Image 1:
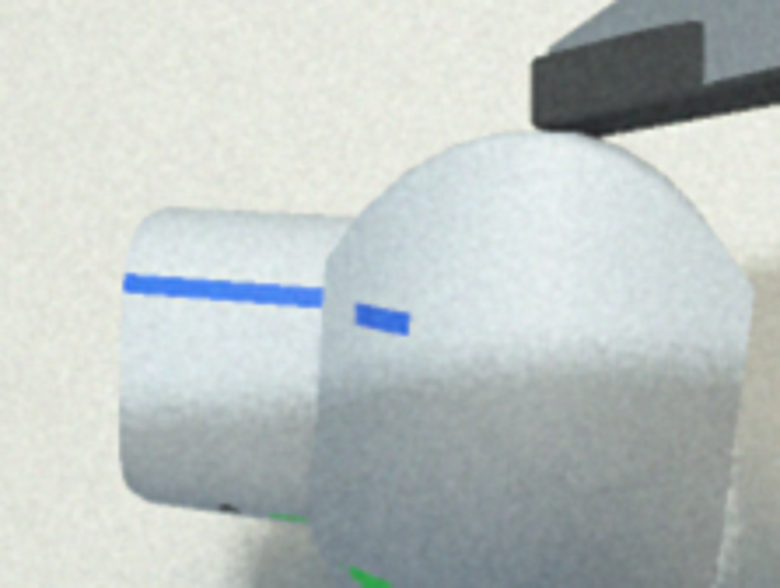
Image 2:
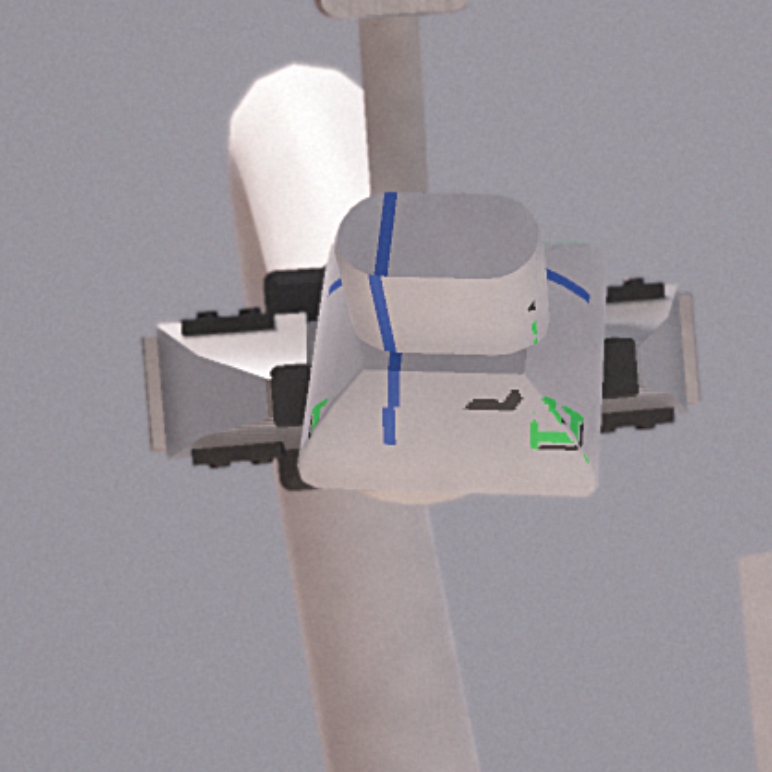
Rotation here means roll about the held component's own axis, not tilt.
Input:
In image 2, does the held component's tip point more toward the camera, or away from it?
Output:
Toward
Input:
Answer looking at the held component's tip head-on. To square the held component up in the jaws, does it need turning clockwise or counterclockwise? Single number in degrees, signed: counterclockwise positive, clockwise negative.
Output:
11
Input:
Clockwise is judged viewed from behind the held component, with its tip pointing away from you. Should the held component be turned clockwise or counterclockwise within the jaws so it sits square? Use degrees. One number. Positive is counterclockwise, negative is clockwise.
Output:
-11
